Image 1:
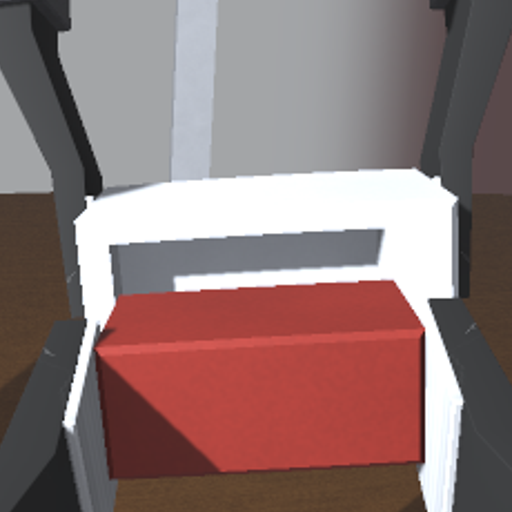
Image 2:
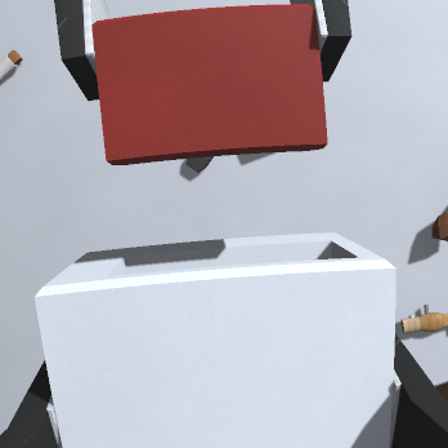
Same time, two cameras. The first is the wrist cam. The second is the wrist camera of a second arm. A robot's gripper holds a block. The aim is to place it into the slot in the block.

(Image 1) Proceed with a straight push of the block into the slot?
Yes. It's lined up and straight, so push it straight in.
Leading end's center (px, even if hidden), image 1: (260, 343)
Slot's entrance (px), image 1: (251, 303)
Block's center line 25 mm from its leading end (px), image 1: (263, 406)
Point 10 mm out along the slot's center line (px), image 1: (251, 321)
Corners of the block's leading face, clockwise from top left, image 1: (126, 299), (387, 283), (388, 386), (137, 400)
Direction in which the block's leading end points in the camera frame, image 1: [0.06, -0.34, 0.94]
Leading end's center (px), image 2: (216, 155)
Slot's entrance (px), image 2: (230, 255)
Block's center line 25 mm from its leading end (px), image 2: (203, 23)
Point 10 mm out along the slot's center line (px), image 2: (226, 201)
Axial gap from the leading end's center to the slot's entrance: 18.5 mm
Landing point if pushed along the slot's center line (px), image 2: (225, 254)
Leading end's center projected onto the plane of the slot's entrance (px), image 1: (258, 308)
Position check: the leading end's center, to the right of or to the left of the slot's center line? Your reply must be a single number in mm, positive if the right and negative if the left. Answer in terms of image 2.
-1.1
